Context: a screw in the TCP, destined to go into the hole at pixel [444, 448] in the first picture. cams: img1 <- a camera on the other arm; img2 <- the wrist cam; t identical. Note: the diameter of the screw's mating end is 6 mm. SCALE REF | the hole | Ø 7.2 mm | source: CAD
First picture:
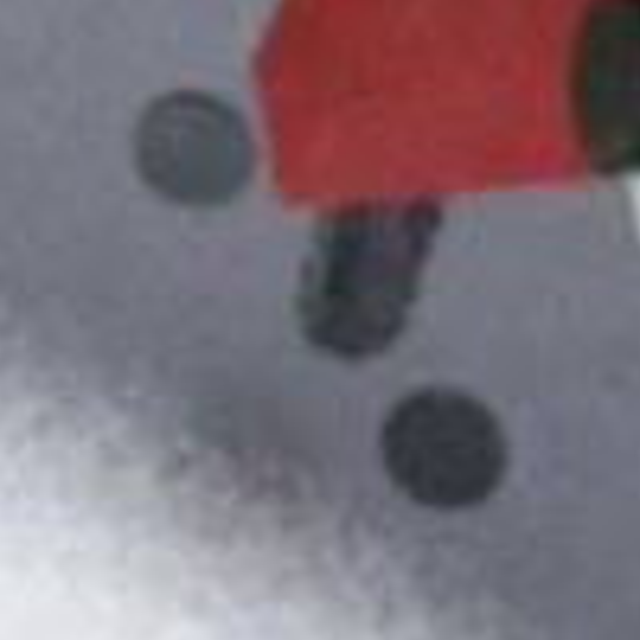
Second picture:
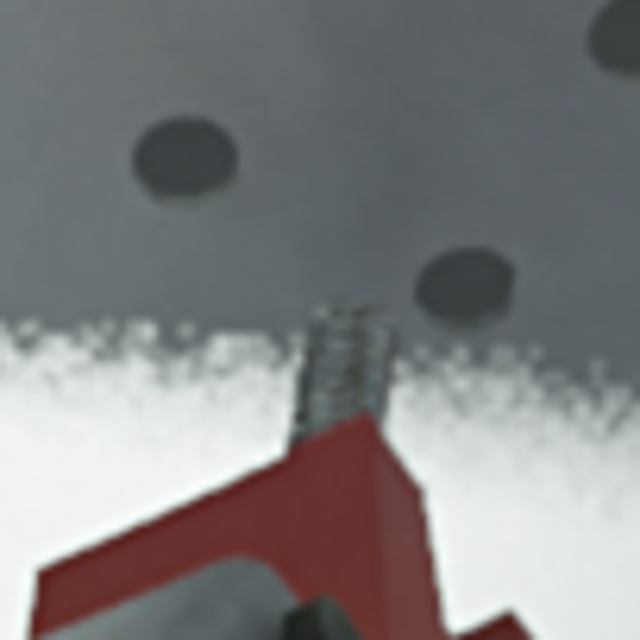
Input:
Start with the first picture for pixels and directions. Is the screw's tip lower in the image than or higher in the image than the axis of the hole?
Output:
Higher

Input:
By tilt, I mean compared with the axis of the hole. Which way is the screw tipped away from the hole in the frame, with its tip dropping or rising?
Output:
dropping

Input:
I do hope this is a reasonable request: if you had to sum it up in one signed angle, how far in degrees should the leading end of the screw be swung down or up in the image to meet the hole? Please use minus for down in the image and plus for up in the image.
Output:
+4°

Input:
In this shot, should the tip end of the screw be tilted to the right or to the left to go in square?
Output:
It should be tilted to the left.

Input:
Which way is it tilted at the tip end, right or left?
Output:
right

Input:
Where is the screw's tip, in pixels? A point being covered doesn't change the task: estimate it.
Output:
[350, 313]

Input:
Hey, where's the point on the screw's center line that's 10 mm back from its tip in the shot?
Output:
[378, 218]

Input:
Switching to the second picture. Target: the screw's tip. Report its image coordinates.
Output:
[352, 331]

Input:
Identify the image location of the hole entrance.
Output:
[466, 290]

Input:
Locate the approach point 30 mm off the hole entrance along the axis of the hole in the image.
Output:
[524, 550]

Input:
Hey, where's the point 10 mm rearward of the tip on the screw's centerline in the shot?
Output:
[338, 414]

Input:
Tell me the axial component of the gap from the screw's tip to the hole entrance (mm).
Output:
7.1 mm

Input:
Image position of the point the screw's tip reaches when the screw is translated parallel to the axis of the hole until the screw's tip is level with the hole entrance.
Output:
[345, 276]

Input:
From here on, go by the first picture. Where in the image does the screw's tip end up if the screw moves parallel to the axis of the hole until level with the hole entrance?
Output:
[314, 364]
